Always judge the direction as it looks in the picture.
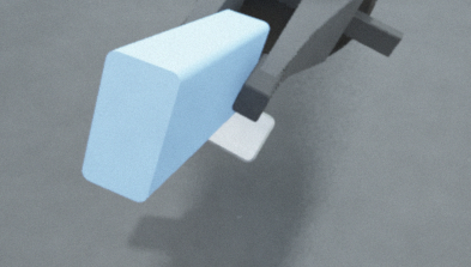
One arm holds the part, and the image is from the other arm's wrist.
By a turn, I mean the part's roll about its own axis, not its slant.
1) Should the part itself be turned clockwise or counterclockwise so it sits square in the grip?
clockwise
